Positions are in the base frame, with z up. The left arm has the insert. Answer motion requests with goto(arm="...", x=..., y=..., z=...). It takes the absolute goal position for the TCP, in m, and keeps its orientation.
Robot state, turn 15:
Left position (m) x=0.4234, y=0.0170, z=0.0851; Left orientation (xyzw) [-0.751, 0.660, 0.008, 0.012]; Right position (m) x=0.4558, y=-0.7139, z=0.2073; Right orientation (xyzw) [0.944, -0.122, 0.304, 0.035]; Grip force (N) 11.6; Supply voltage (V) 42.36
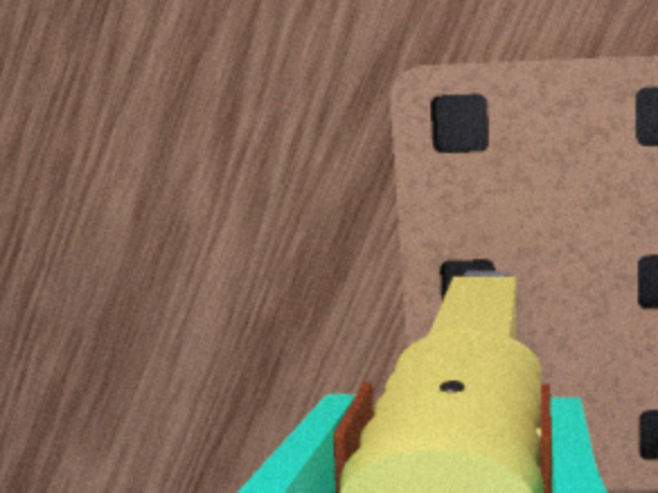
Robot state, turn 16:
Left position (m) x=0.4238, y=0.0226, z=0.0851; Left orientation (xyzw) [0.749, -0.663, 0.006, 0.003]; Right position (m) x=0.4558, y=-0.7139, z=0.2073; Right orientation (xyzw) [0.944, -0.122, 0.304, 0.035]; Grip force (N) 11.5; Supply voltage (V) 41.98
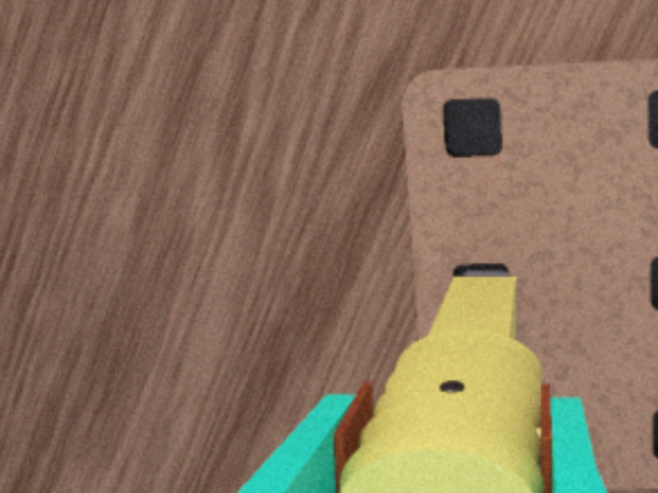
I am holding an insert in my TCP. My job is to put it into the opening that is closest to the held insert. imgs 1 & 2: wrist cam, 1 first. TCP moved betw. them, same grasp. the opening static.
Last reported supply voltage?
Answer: 41.98 V
